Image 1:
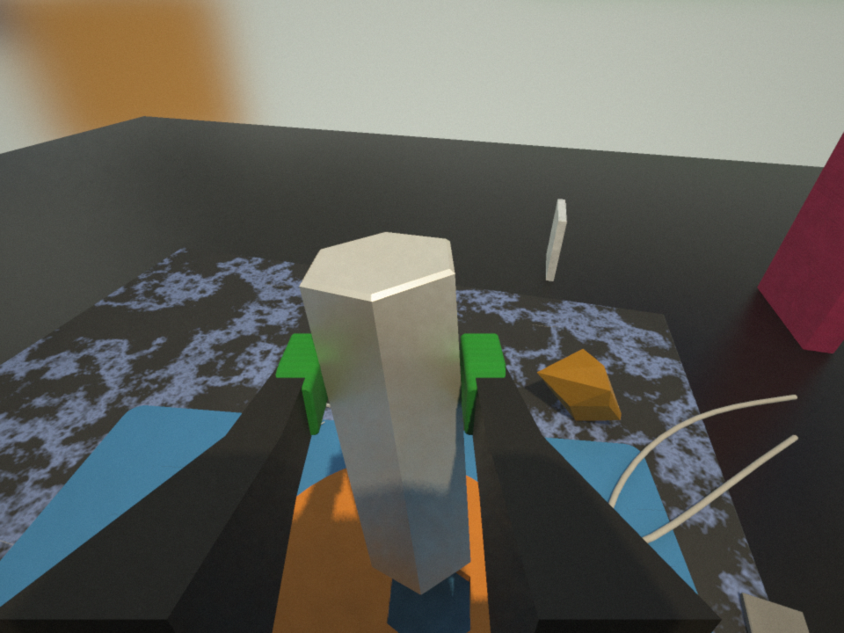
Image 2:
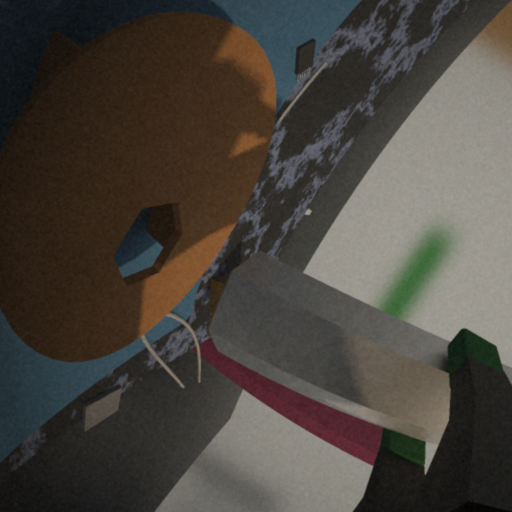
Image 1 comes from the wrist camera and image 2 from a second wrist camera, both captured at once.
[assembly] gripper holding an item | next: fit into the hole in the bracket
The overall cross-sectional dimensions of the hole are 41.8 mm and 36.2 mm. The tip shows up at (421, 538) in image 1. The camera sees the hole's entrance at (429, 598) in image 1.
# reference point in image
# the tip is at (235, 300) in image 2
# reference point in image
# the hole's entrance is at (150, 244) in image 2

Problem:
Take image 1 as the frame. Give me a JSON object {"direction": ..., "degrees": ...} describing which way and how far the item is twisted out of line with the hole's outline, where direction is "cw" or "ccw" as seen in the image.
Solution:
{"direction": "ccw", "degrees": 3.7}

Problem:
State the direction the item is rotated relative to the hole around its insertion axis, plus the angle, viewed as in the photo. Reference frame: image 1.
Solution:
counterclockwise, 3.7°

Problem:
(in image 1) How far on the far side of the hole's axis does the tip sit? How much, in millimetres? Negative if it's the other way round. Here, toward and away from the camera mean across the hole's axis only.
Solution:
2.1

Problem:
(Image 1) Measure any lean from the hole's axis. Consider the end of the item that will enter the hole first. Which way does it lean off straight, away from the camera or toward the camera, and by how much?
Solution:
Toward the camera, 5.3°

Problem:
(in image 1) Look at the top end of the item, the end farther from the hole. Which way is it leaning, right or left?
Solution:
Left

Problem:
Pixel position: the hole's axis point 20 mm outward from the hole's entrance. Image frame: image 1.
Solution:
(431, 578)

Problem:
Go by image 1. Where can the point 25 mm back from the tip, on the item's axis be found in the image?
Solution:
(415, 496)

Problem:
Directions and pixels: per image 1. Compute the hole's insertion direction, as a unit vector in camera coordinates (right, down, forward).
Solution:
[-0.01, 0.81, 0.59]

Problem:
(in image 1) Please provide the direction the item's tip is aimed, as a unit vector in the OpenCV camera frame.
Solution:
[0.09, 0.86, 0.50]

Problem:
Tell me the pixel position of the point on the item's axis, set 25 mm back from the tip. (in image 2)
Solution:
(292, 330)

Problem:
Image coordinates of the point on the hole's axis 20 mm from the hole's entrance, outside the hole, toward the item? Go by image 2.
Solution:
(179, 270)

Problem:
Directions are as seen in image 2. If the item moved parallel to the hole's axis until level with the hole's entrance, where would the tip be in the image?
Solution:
(156, 233)

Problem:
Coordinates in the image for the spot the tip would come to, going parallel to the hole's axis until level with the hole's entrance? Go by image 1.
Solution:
(420, 592)

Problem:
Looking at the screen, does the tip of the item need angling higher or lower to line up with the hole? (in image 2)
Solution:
Higher

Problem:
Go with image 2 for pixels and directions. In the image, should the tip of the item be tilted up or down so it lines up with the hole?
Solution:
up
